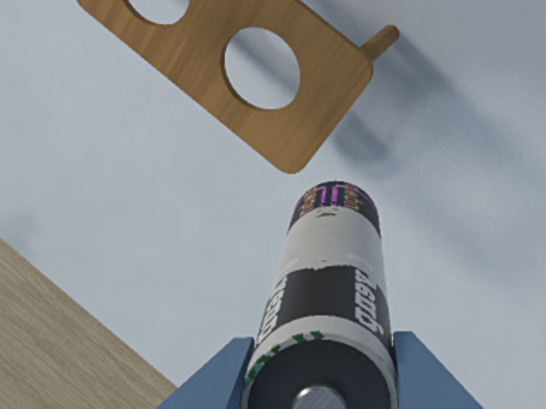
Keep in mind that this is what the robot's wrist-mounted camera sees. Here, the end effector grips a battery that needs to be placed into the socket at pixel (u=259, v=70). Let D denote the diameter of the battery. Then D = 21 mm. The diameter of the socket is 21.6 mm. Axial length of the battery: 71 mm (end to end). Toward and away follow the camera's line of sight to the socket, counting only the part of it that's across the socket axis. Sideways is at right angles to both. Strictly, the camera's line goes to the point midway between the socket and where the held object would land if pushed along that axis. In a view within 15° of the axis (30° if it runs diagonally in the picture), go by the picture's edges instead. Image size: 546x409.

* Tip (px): (335, 222)
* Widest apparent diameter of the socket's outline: 89 px
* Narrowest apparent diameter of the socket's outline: 74 px
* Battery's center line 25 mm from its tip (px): (331, 265)
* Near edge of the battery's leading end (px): (365, 191)
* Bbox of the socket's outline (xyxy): [220, 27, 299, 112]
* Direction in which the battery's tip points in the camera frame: [-0.03, -0.12, 0.99]
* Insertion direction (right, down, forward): [0.31, -0.31, 0.90]
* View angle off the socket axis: 34°
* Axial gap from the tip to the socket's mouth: 6.6 mm
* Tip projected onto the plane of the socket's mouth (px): (345, 208)
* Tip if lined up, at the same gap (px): (245, 79)
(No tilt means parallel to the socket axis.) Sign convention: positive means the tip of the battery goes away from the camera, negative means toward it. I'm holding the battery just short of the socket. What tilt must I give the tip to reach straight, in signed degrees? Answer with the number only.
-23
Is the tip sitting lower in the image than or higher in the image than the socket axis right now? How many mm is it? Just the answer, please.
Lower, 39.1 mm
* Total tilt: 23°
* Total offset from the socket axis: 40.5 mm
